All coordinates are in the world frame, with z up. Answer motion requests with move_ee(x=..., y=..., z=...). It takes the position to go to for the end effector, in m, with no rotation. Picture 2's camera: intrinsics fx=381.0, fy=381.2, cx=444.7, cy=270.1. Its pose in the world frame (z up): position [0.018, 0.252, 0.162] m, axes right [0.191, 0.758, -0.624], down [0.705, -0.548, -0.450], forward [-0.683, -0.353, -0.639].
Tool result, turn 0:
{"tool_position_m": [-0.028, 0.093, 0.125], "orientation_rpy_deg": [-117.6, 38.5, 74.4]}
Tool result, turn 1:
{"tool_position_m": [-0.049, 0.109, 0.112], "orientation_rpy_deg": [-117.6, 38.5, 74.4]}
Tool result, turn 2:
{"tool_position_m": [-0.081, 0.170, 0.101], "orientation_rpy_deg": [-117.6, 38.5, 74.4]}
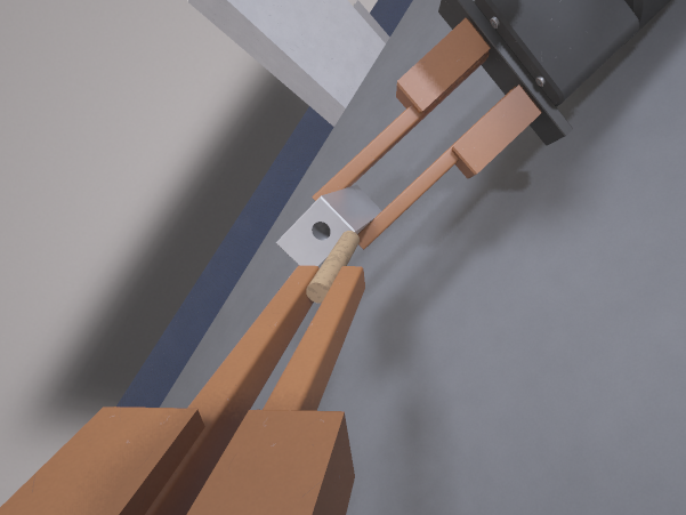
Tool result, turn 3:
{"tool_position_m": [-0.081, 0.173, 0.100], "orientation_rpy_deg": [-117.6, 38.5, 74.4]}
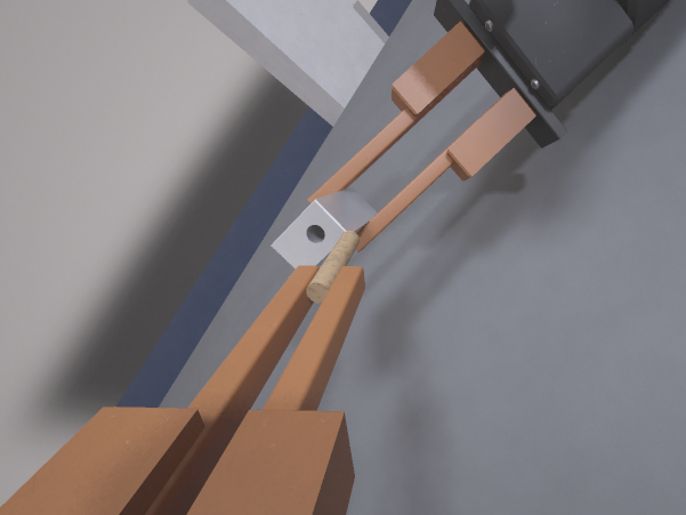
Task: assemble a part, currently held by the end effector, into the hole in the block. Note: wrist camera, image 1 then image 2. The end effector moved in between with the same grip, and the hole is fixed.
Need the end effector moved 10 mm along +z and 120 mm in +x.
move_ee(x=0.039, y=0.173, z=0.110)
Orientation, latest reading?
[-117.6, 38.5, 74.4]
